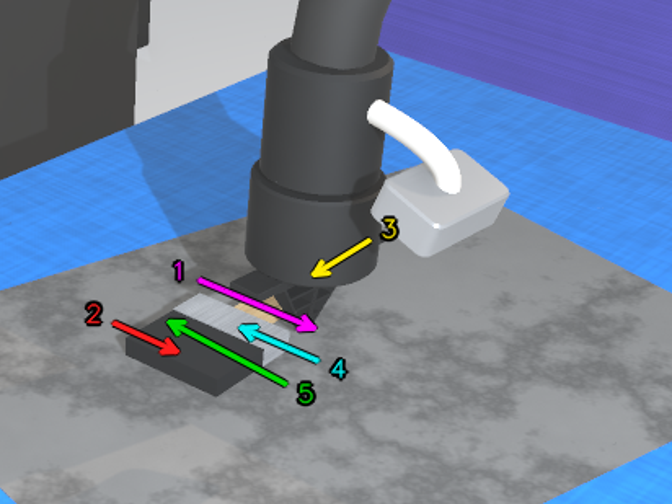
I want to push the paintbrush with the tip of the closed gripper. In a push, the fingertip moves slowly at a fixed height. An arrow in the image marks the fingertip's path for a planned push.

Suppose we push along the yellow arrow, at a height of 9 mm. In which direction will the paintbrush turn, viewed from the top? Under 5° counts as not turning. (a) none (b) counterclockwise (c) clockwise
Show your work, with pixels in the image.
The push goes from (369, 240) to (314, 274).
In the image, it goes mostly left.
The center of mass is at (238, 324).
The push's line passes through the center of mass.
Pushing left, through the center of mass, slides it with almost no turn.
Answer: a
